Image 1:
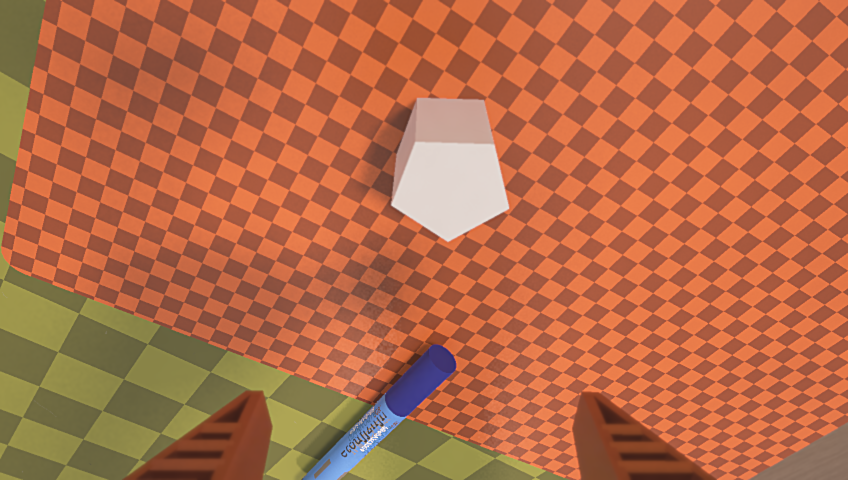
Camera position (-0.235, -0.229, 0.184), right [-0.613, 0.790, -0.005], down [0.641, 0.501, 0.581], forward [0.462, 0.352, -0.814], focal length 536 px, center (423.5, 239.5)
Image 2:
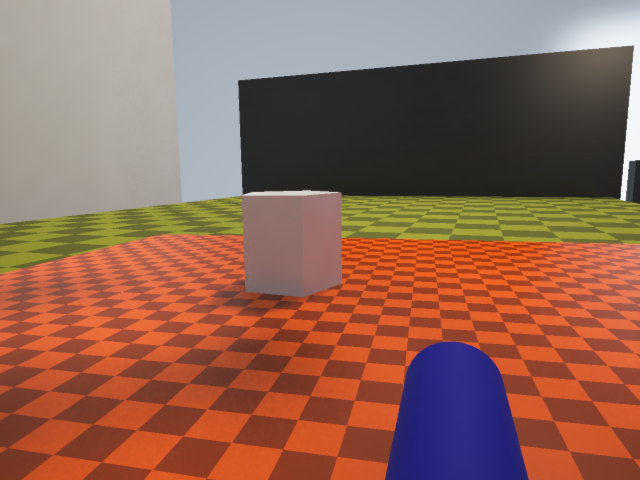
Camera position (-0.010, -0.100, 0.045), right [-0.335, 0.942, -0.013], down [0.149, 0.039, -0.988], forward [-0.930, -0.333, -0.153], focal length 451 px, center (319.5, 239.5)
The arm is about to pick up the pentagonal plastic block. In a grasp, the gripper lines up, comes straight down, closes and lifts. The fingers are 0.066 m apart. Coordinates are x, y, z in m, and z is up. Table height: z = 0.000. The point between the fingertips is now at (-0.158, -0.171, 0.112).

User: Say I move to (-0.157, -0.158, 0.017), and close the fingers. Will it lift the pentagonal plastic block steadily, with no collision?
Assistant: No

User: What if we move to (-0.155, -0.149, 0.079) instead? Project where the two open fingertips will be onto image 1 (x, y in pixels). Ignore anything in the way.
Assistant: (359, 349) and (594, 350)

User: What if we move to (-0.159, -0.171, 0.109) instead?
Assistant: (273, 395) and (577, 397)

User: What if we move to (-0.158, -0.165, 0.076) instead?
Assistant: (319, 308) and (562, 309)
